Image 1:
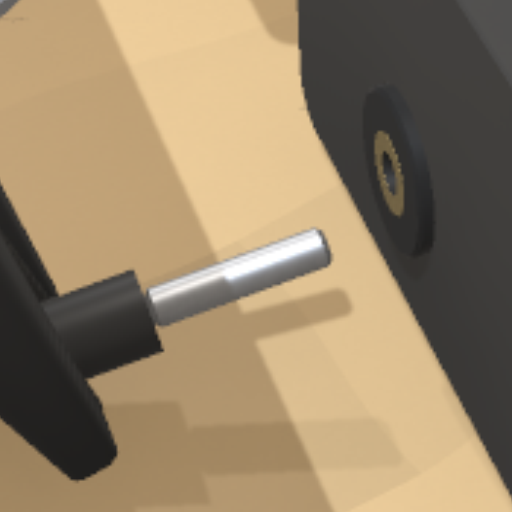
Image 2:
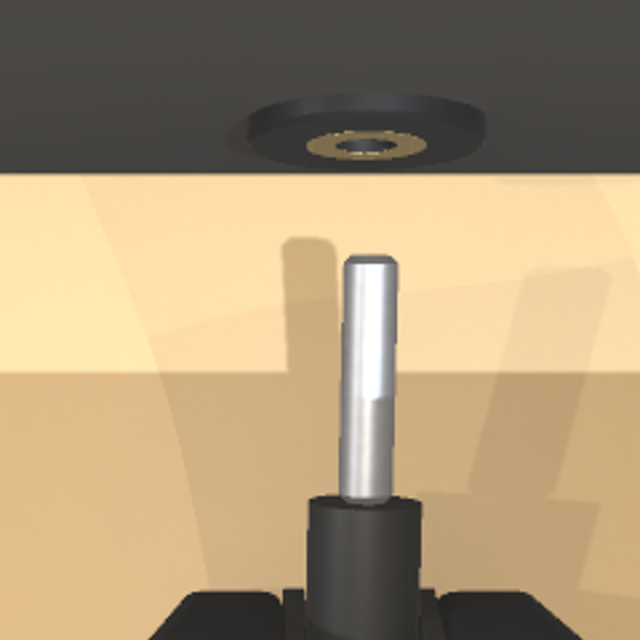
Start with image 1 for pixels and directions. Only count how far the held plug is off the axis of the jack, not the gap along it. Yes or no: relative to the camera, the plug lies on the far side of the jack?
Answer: Yes
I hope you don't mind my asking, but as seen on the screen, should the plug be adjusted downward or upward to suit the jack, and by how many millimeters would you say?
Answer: Upward, 5.4 mm
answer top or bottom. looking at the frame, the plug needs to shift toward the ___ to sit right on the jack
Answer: top
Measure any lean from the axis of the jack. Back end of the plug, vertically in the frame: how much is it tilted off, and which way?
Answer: 7°, down
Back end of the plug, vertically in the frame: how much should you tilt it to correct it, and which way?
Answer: 7°, up
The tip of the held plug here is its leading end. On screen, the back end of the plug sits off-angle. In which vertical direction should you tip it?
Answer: Up
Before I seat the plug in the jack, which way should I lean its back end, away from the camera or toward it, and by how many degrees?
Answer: Toward the camera, by 8 degrees.
